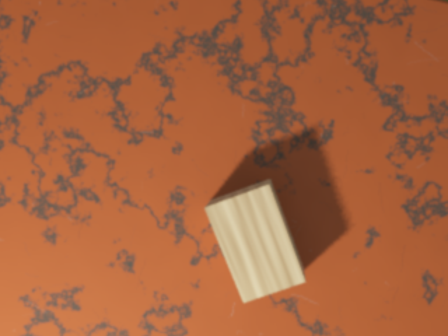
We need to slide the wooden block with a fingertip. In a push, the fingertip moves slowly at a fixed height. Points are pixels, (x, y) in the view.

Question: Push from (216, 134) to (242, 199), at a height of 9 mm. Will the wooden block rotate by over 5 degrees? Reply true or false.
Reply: false

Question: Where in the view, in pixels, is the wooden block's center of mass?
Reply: (257, 240)
